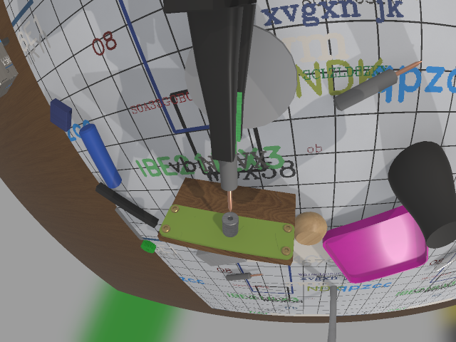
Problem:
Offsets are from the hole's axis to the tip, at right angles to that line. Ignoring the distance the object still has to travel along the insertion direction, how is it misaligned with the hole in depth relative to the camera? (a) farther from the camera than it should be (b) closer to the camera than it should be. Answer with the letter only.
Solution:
b
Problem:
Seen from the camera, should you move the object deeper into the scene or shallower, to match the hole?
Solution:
Deeper
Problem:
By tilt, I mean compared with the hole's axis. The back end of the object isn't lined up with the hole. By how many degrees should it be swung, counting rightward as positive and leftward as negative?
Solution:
+2°
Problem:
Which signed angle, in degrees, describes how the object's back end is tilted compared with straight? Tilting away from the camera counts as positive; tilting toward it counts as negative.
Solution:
+4°
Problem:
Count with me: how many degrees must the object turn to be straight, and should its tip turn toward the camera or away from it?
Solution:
4 degrees, away from the camera.
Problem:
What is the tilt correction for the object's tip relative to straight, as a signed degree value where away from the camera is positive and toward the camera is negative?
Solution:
+4°
